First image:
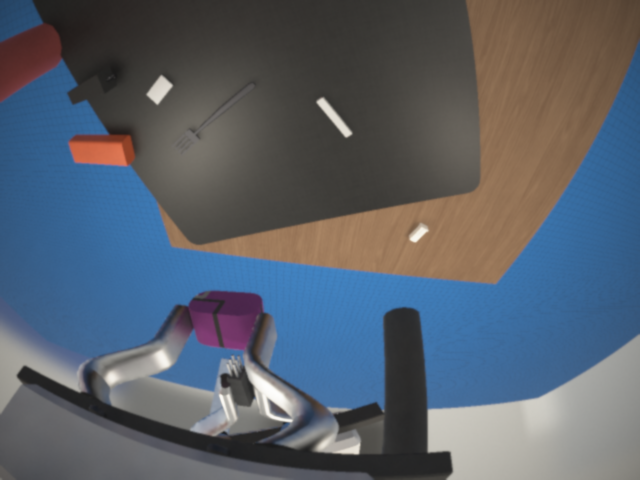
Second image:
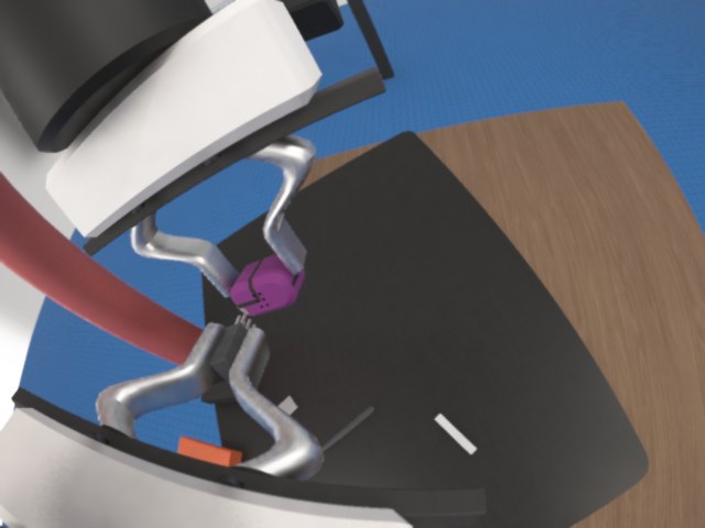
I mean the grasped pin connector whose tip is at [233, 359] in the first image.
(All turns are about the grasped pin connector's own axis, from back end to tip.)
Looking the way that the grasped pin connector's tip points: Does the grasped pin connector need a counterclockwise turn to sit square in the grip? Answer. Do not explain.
no
